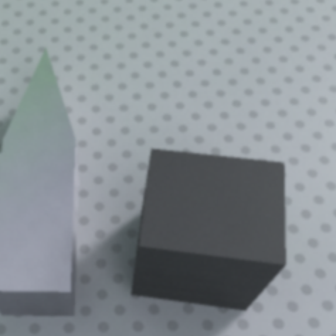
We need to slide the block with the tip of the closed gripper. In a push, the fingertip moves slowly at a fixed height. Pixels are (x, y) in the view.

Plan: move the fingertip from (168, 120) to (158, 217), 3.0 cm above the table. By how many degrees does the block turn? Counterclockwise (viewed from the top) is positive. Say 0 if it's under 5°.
41

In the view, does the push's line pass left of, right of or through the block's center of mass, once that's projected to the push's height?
Left of it

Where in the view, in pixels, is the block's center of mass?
(201, 234)

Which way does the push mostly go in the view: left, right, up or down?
down
